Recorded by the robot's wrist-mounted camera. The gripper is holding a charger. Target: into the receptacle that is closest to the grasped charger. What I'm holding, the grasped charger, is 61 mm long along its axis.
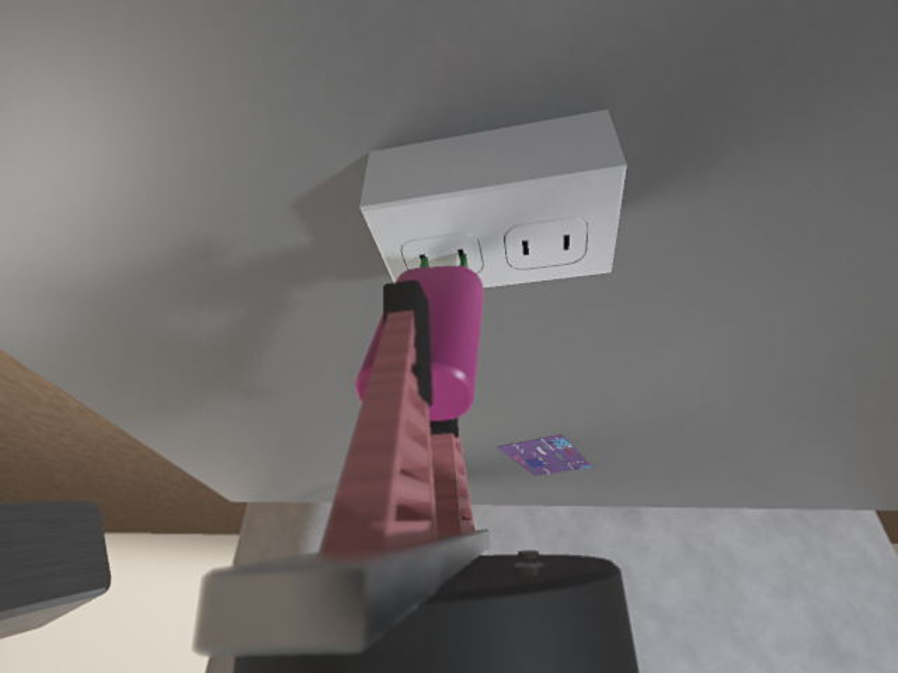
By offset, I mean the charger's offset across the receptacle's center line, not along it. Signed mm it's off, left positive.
-1.0 mm

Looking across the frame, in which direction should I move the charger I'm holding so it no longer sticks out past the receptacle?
To the left.

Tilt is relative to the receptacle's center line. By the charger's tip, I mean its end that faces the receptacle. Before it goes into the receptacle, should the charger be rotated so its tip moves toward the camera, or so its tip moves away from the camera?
It should be rotated so its tip moves toward the camera.

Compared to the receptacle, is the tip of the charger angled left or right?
Right.

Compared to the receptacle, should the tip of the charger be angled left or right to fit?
Left.
